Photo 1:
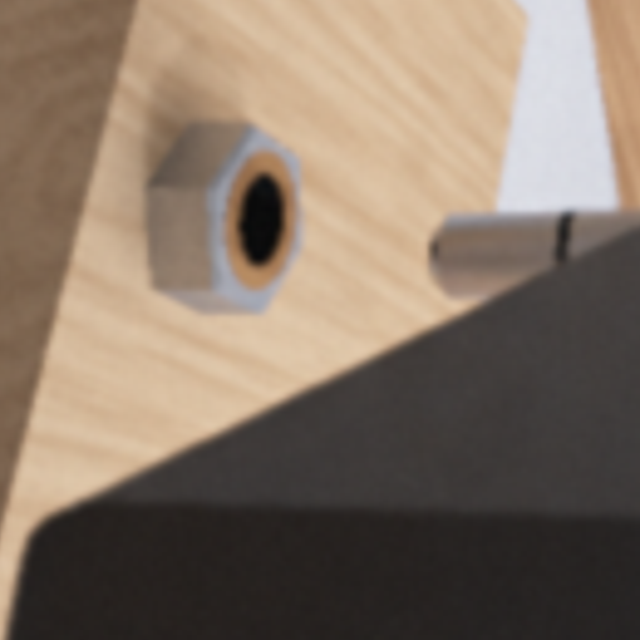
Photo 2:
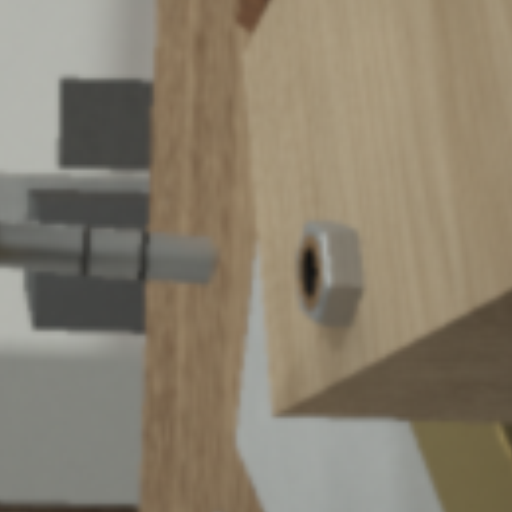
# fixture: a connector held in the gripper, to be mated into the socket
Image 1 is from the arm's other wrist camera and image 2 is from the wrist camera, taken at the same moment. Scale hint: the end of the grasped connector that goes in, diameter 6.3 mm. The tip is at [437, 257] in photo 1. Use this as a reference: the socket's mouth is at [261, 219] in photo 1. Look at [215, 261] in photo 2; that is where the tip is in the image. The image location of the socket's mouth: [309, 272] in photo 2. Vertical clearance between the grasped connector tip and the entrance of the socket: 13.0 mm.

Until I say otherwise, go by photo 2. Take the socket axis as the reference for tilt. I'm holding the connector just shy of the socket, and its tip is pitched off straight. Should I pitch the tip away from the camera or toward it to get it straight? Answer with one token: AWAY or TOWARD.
AWAY

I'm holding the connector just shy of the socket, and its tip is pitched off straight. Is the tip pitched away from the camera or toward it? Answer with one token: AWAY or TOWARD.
TOWARD

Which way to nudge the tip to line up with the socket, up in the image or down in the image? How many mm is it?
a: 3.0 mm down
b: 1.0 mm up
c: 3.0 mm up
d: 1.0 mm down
d

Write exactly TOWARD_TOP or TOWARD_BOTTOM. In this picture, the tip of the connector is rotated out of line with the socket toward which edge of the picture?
TOWARD_BOTTOM

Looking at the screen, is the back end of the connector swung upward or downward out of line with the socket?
upward

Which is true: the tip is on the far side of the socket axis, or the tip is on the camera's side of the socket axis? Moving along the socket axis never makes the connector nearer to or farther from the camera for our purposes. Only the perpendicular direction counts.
camera's side

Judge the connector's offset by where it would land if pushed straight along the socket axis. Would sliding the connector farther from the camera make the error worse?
No
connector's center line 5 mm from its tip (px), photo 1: [508, 254]
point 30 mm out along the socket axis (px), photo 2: [85, 265]
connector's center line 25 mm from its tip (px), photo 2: [26, 246]
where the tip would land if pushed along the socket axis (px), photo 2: [314, 264]
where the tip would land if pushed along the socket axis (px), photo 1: [257, 251]

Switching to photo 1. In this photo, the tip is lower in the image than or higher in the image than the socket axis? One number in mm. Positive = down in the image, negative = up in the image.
2.3

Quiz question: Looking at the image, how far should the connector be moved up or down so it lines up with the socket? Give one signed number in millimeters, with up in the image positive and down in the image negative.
+2.3 mm

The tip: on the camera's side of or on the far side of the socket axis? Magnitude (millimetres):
camera's side, 0.3 mm

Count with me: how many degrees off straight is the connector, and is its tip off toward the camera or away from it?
6 degrees, toward the camera.

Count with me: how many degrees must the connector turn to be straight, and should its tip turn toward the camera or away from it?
6 degrees, away from the camera.
